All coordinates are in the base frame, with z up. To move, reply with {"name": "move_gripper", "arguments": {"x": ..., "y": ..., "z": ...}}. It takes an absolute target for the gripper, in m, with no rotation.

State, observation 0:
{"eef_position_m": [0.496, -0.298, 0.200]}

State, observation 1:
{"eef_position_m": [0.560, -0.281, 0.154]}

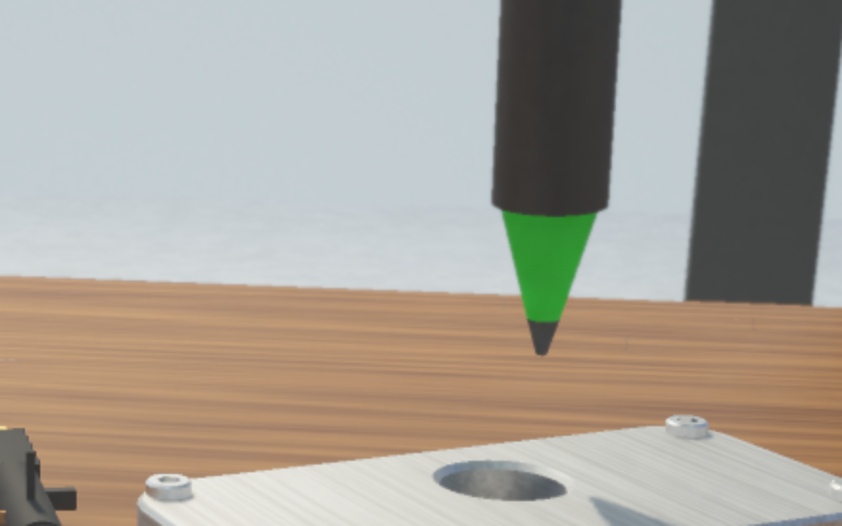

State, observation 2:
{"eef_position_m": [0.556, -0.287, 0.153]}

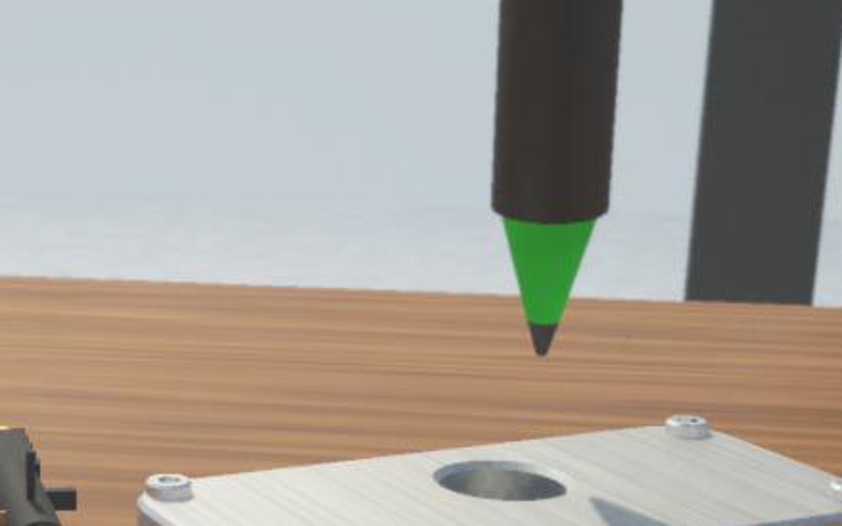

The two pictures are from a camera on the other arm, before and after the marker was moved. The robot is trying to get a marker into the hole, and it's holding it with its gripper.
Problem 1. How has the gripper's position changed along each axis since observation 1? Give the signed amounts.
[-0.004, -0.006, -0.001]
